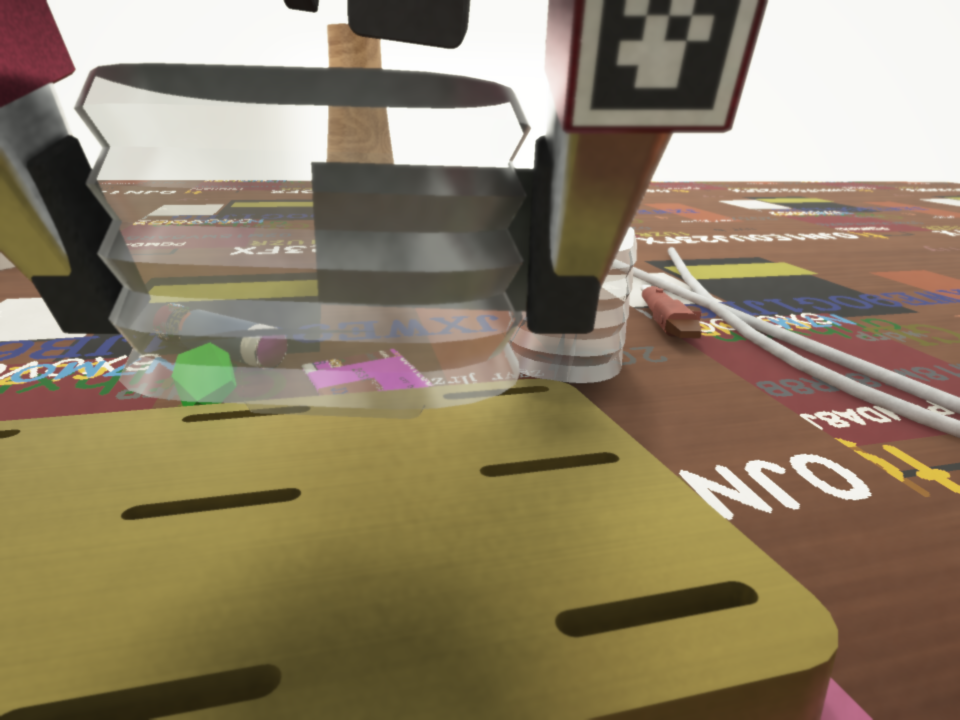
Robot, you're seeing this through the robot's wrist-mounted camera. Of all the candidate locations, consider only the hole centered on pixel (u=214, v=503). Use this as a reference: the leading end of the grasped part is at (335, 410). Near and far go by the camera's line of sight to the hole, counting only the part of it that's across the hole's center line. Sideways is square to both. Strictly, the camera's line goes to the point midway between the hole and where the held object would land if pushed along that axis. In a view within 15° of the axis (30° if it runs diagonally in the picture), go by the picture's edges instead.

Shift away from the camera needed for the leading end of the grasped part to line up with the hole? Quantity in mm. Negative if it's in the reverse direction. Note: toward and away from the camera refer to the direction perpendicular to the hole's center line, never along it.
11.3

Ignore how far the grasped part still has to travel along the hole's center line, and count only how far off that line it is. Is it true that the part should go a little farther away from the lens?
Yes

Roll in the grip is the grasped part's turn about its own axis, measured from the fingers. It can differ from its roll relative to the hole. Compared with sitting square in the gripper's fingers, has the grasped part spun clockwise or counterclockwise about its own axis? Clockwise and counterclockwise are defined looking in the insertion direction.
Clockwise

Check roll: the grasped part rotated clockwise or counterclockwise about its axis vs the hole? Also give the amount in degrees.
Clockwise, 16 deg

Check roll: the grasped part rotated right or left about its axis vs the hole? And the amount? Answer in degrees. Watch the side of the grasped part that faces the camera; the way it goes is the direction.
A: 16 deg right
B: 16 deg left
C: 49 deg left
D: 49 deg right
B

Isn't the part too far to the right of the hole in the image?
Yes

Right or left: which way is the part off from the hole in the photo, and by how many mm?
Right, 20.4 mm

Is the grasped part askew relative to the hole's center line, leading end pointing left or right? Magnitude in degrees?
Left, 1 deg

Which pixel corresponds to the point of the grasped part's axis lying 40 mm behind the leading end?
(321, 144)

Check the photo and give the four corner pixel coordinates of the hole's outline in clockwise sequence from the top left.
(128, 506), (300, 486), (298, 500), (118, 521)

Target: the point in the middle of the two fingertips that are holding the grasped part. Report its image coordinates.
(333, 316)

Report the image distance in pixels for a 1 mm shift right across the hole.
6.4

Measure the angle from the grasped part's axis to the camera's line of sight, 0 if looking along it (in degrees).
68 deg

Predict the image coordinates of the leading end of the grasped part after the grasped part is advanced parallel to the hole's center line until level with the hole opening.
(343, 512)

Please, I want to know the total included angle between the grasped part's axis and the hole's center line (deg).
2 deg
